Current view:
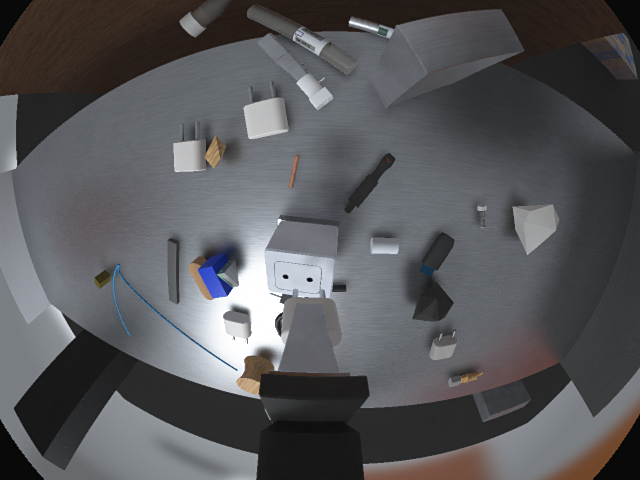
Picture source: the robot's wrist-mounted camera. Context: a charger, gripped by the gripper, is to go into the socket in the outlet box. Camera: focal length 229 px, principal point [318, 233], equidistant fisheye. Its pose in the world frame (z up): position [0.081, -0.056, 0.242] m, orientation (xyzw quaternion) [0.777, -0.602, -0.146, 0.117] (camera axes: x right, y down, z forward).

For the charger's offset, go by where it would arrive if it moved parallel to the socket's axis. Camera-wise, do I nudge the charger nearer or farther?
farther

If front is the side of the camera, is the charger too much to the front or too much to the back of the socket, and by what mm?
Too much to the front, 2.9 mm.
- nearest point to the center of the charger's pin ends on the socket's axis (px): [294, 290]

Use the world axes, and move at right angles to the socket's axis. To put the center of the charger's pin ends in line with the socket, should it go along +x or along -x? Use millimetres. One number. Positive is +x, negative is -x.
-3.0
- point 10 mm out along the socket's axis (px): [295, 287]

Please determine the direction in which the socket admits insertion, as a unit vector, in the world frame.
[0.15, 0.02, -0.99]

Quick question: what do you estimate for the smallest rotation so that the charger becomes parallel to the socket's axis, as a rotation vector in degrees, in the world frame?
[-8, -8, -1]

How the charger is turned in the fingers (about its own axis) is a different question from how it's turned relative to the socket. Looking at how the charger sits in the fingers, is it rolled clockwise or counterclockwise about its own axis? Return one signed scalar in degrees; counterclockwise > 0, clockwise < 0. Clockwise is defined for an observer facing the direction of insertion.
-1
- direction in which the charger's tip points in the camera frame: [-0.07, -0.40, 0.91]
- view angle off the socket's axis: 43 degrees
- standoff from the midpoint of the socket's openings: 13.8 mm

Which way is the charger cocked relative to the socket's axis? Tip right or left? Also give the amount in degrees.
8 degrees left
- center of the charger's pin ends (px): [308, 290]

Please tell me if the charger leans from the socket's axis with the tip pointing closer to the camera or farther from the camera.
farther

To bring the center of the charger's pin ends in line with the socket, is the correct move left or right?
left

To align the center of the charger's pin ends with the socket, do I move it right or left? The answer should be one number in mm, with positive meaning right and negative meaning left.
-10.3

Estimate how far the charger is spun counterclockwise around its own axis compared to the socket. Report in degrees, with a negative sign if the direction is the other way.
0

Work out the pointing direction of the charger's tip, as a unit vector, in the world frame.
[0.01, 0.16, -0.99]
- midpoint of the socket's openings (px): [297, 278]
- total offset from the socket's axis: 10.7 mm
